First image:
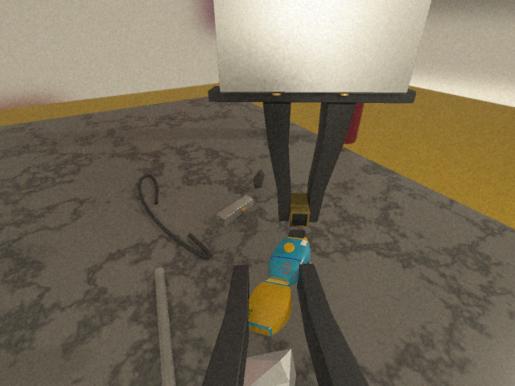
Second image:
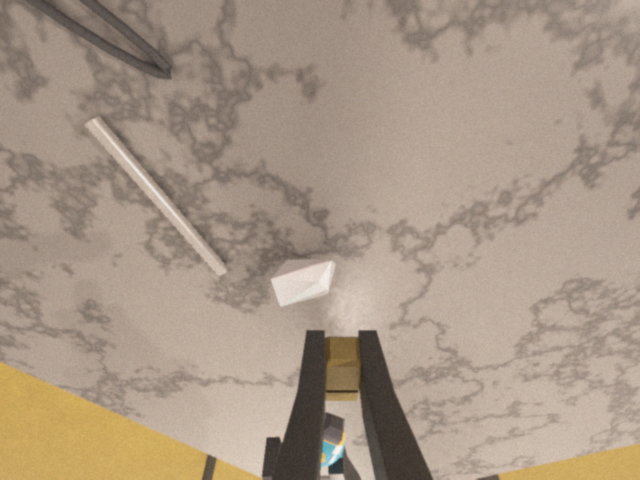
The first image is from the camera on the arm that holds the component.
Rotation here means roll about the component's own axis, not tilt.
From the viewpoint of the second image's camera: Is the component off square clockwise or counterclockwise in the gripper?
clockwise
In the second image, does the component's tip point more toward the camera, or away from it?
toward
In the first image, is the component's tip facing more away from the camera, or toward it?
away
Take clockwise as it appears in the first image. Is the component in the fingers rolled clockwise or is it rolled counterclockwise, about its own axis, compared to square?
counterclockwise
